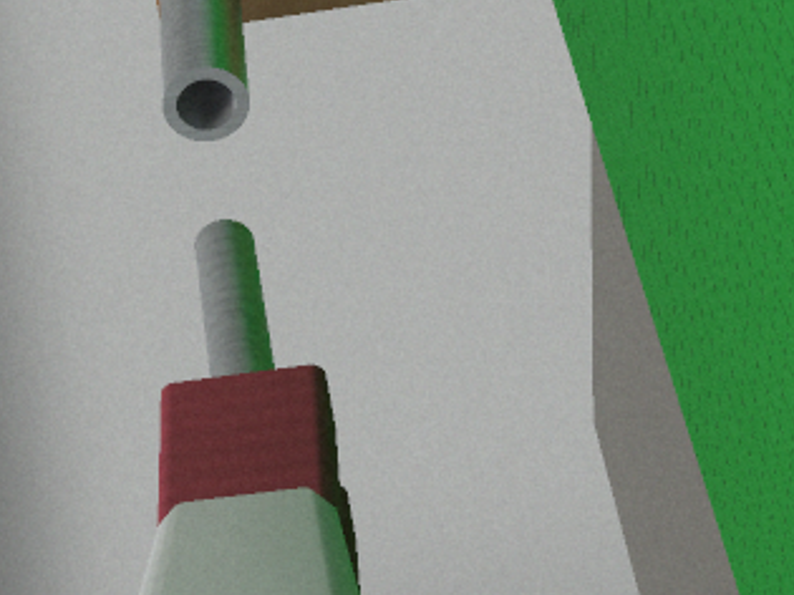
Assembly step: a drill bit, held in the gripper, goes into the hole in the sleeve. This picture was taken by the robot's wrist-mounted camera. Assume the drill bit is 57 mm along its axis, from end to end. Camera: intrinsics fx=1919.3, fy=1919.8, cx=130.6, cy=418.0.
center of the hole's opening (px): [206, 104]
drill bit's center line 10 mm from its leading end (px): [234, 312]
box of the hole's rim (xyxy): [176, 79, 235, 129]
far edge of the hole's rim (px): [207, 129]
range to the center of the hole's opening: 17.3 cm
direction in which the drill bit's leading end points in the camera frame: [-0.04, -0.65, 0.76]
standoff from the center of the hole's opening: 16.1 mm
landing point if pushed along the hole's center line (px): [216, 133]
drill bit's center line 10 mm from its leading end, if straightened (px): [228, 316]
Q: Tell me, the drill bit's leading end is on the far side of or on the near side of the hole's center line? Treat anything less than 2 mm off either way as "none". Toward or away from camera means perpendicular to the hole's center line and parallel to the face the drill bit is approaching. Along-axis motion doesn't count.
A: far side
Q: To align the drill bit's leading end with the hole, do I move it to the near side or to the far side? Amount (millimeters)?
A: near side, 3.1 mm
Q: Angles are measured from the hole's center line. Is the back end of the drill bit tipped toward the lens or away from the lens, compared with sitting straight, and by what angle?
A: Toward the lens, 2°
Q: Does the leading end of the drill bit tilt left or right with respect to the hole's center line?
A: left
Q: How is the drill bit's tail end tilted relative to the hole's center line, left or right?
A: right
